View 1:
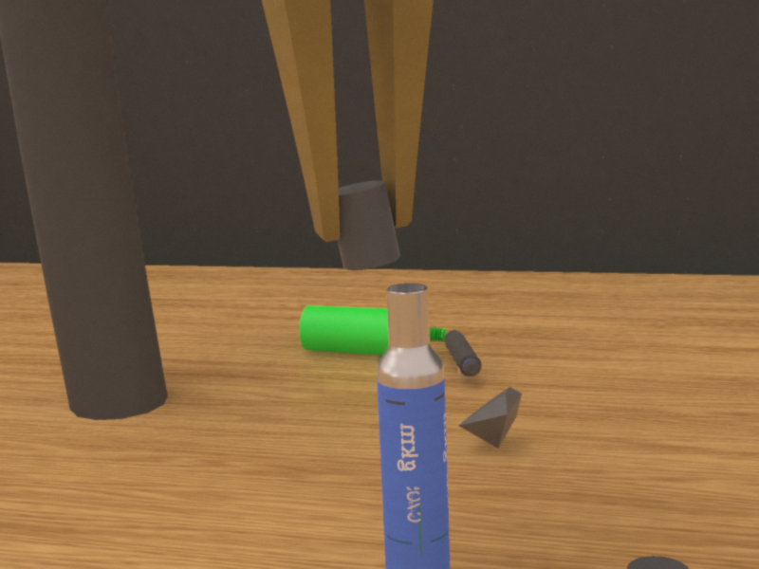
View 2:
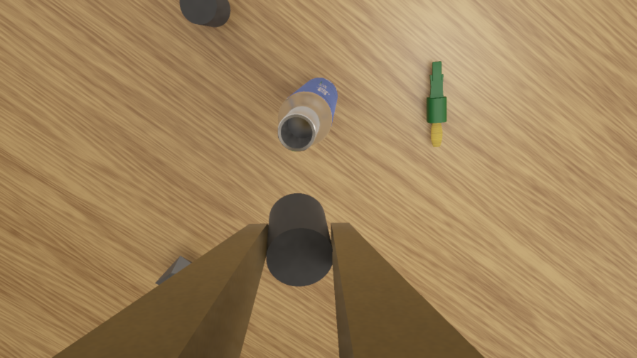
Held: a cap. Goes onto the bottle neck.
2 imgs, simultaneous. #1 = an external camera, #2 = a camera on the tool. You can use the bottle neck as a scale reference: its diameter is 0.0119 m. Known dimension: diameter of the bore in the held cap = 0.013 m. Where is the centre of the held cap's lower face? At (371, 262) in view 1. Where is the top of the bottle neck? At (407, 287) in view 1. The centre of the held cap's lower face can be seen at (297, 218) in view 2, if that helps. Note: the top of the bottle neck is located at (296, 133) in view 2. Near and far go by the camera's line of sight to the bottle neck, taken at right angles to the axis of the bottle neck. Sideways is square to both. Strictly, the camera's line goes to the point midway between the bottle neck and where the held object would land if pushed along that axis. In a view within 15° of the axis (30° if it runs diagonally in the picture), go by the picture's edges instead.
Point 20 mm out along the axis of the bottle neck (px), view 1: (404, 219)
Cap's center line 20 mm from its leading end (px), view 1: (358, 199)
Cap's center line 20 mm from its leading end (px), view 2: (299, 251)
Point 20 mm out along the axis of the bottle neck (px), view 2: (286, 148)
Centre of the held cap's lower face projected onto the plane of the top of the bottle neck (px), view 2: (298, 215)
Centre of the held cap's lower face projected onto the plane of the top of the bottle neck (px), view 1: (372, 269)

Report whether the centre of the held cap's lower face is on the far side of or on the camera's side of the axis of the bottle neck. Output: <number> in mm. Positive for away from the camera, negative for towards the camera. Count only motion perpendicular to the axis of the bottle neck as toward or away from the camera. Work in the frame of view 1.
25.2

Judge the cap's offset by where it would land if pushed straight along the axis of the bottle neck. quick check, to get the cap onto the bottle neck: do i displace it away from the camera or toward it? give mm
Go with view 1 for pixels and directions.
toward the camera, 25.2 mm

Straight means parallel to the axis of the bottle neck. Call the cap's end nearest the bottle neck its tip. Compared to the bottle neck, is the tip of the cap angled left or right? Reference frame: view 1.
Right.

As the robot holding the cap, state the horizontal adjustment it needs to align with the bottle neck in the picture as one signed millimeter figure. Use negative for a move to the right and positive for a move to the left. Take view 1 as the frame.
-10.1 mm

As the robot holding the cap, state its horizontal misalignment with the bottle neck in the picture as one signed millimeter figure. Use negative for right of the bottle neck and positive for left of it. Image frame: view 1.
+10.1 mm

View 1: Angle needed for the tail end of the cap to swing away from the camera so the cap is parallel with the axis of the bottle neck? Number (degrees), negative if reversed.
1
